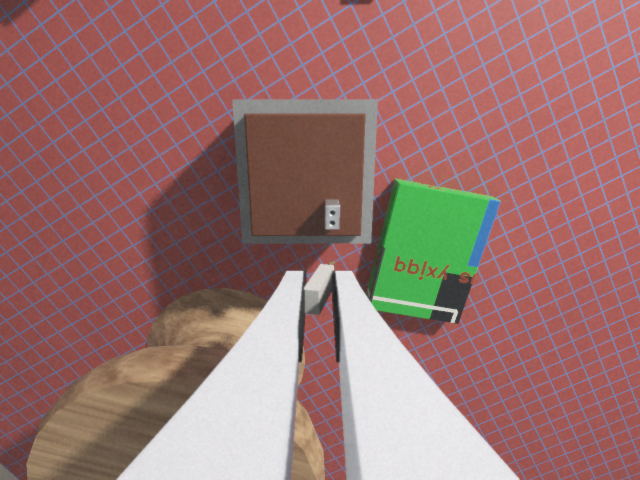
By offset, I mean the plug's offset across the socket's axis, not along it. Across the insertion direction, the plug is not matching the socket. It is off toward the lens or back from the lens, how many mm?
Back from the lens, 17.0 mm.

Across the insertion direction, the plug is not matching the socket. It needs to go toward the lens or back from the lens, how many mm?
Toward the lens, 17.0 mm.

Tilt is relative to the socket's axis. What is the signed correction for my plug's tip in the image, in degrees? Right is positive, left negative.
-14°

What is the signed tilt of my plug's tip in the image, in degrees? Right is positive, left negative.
14°

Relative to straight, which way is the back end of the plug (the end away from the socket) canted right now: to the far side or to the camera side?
Camera side

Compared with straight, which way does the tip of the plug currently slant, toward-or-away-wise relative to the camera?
Away from the camera

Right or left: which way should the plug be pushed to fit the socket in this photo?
It should be pushed to the right.
